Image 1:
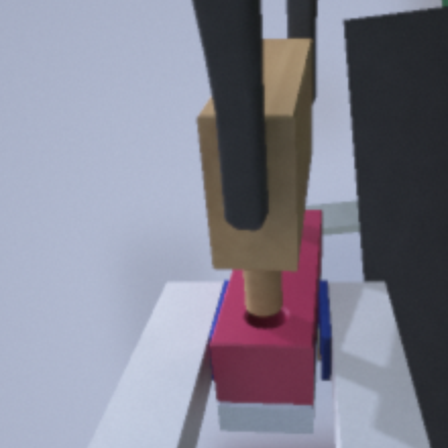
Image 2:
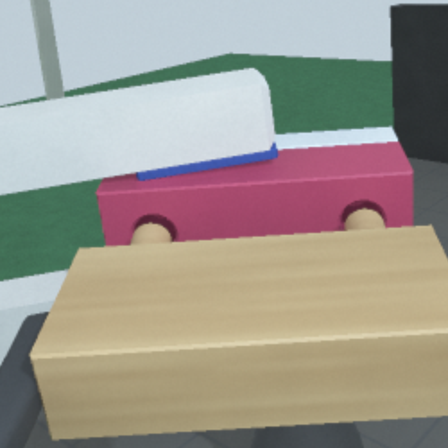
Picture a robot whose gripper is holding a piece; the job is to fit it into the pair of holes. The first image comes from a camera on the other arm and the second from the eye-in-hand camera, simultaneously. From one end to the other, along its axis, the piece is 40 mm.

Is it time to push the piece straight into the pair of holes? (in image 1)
Yes. It's lined up and straight, so slide it straight in.

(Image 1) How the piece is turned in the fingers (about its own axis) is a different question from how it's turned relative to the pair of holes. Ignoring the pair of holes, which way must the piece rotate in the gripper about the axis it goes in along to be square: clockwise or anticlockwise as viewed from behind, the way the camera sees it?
clockwise

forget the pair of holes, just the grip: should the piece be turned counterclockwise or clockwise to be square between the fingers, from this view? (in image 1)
clockwise
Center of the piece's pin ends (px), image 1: [274, 257]
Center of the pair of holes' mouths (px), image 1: [276, 264]
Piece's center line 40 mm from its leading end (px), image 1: [266, 70]
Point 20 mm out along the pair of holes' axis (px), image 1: [272, 181]
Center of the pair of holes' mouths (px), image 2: [257, 228]
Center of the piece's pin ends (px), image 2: [257, 231]
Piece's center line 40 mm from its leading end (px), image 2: [257, 385]
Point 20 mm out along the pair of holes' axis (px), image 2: [257, 290]
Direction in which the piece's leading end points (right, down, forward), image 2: [-0.01, -0.38, 0.93]
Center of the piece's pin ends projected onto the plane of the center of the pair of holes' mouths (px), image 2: [257, 226]
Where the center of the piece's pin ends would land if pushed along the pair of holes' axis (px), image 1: [274, 264]
